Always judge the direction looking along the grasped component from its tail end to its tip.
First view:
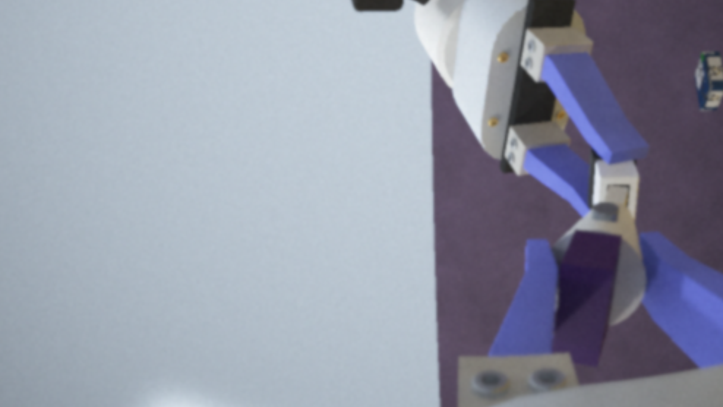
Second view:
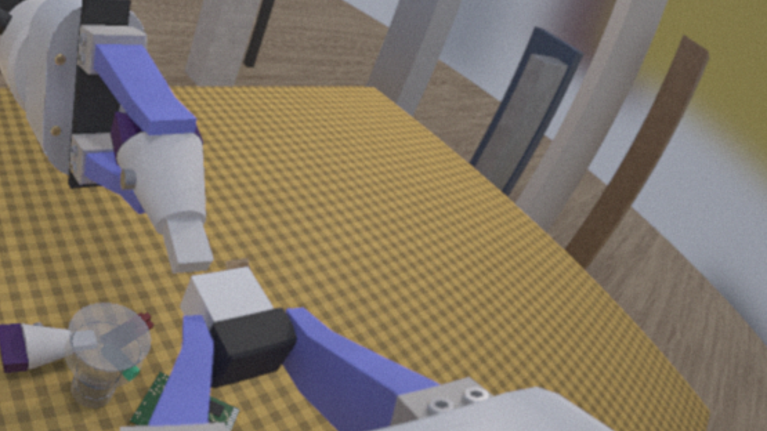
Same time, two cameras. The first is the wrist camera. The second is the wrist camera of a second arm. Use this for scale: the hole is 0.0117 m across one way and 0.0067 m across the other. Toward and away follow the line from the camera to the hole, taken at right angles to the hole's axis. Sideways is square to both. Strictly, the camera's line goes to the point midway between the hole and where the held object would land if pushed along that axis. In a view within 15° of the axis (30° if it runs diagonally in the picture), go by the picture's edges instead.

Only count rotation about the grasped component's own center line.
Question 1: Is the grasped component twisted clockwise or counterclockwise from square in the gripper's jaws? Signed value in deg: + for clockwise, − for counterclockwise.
-0.7
